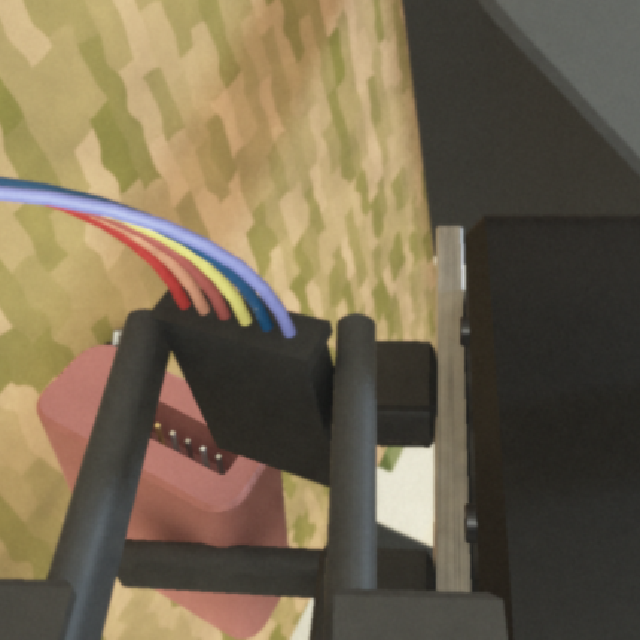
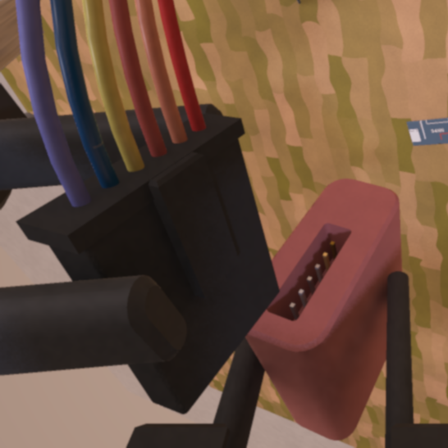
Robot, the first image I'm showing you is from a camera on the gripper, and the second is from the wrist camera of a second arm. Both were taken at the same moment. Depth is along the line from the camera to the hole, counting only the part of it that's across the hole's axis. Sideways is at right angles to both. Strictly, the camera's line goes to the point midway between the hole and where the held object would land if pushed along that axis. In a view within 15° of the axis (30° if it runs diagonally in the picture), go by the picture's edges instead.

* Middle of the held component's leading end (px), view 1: x=287, y=453
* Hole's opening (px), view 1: x=178, y=431
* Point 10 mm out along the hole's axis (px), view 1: x=169, y=393
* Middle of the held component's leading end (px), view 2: x=223, y=340
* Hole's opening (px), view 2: x=312, y=267
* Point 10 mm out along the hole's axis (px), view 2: x=301, y=232
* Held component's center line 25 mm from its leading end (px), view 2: x=161, y=191
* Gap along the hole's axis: 10 mm
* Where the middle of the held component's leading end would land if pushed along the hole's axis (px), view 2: x=243, y=370
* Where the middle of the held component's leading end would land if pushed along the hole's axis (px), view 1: x=290, y=489
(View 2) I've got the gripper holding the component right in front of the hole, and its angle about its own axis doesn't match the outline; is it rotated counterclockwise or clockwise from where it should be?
It's rotated 2.7° counterclockwise from where it should be.
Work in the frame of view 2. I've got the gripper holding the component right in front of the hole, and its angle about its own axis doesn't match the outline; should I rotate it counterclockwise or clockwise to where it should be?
Rotate it 2.7° clockwise.
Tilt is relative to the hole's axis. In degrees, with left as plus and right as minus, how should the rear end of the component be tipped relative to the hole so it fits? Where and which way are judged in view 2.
+5.0°
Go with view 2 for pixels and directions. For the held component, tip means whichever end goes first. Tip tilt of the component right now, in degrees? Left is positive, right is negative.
+5.0°
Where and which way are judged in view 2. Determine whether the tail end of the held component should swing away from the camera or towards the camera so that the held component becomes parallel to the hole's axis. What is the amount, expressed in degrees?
Towards, 8.6°
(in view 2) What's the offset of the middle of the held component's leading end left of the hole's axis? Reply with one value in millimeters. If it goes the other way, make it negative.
17
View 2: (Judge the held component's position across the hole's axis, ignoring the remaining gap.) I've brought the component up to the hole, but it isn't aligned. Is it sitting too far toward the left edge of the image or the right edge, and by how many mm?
The left edge, 17 mm
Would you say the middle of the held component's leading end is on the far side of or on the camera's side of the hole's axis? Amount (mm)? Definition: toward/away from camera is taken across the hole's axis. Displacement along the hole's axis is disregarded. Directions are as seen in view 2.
Camera's side, 13 mm
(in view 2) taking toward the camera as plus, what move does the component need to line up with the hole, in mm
-13 mm
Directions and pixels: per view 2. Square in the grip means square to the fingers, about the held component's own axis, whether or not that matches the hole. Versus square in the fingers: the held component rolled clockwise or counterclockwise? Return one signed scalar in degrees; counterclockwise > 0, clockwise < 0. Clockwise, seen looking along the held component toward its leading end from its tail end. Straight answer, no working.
-23.8
